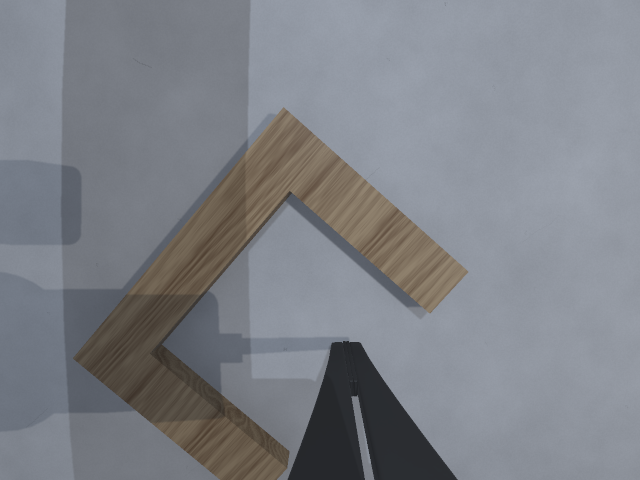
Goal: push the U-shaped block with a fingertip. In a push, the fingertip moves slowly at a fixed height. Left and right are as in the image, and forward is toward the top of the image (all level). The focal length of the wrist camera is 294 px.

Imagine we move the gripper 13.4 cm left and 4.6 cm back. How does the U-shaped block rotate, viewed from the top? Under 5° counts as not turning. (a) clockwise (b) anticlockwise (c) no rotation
a

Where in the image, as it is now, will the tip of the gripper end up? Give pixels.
[97, 428]

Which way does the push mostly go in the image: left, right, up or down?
left

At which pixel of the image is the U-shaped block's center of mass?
[248, 294]
